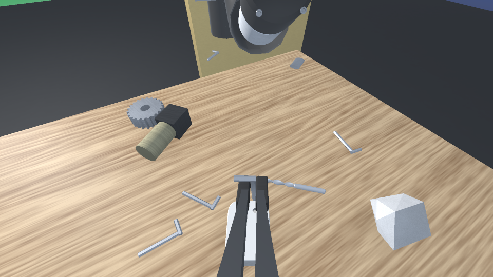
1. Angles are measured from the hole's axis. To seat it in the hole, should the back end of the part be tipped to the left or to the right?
right
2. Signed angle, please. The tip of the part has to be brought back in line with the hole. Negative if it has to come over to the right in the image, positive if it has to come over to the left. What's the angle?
4°
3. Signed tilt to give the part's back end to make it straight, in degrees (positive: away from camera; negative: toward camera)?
+4°
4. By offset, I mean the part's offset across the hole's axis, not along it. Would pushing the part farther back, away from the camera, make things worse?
Yes
